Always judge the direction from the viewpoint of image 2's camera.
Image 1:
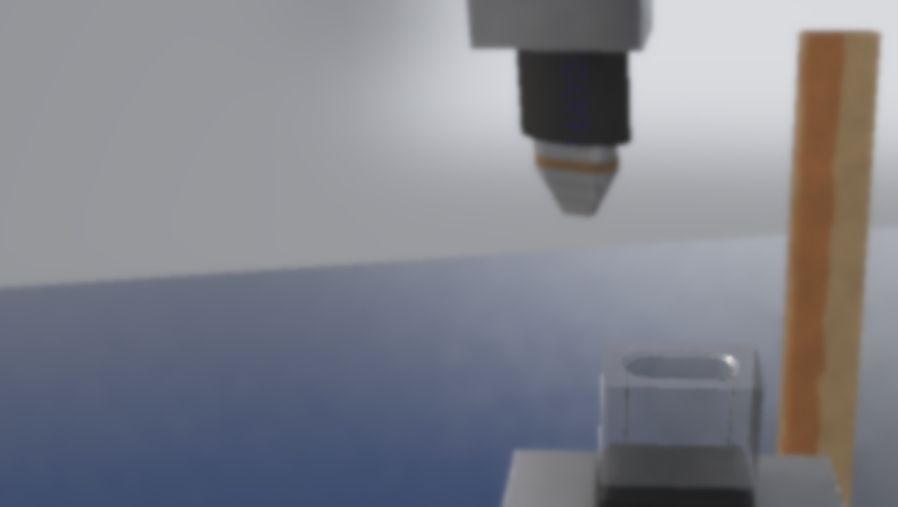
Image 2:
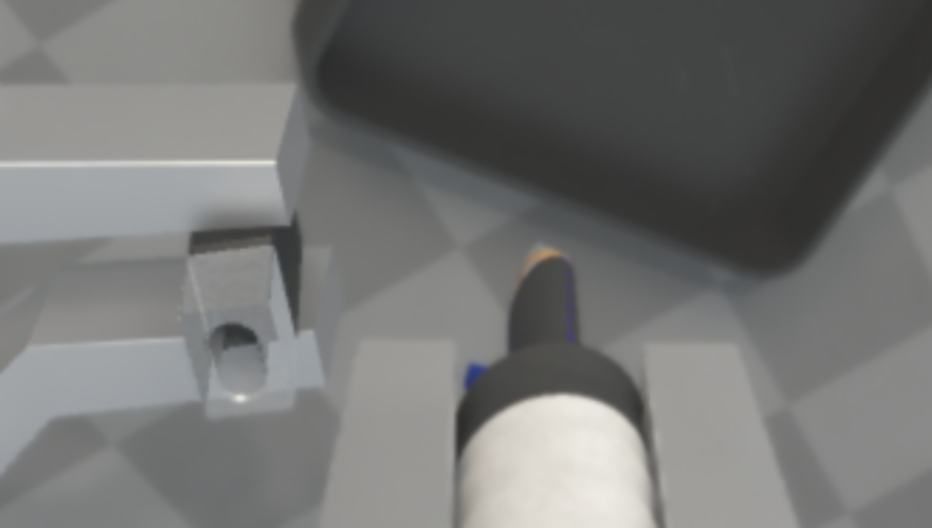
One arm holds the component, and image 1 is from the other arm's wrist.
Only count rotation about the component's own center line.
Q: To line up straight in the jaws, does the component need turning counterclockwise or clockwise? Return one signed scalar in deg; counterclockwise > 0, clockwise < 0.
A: +14
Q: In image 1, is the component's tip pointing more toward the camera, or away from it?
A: Away
